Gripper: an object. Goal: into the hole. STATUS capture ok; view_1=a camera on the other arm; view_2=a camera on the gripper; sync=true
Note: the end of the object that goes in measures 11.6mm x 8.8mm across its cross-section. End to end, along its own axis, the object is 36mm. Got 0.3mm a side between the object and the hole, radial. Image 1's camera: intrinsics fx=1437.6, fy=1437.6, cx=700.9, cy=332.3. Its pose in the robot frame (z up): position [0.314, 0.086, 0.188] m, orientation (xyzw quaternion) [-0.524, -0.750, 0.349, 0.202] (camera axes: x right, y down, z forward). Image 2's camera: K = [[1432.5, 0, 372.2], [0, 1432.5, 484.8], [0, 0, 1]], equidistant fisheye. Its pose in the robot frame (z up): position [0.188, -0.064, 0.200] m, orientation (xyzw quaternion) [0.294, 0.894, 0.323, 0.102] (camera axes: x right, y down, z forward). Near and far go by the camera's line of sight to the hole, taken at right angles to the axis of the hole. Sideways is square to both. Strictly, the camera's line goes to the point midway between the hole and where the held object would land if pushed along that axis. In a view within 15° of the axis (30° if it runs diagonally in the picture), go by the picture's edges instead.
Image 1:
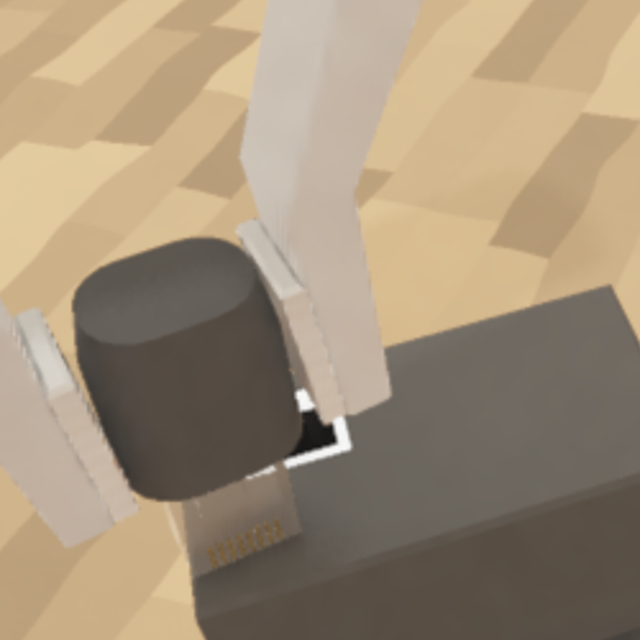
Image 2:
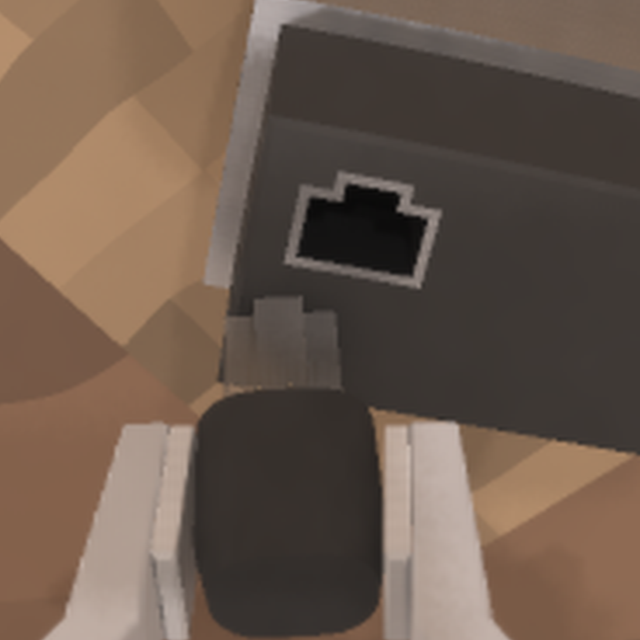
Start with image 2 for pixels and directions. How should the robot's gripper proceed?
Swing the object's back end 4.3° left and 5.8° towards the camera, pivoting on its tip. Twist it 12.7° clockwise, as seen from its back end. Shift the object 8 mm right and 12 mm towards the camera. Then push it straight in.
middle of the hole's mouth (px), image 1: [280, 439]
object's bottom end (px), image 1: [238, 533]
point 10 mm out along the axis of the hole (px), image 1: [256, 375]
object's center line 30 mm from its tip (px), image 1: [178, 334]
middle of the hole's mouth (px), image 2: [361, 237]
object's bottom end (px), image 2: [280, 336]
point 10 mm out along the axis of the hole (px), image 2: [362, 288]
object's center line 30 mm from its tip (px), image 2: [291, 548]
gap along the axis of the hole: 1 mm
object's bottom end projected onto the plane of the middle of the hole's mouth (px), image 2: [281, 332]
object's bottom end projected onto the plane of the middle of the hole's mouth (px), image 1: [240, 539]
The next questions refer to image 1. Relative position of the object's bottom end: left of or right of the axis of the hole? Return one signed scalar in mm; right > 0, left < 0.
-8
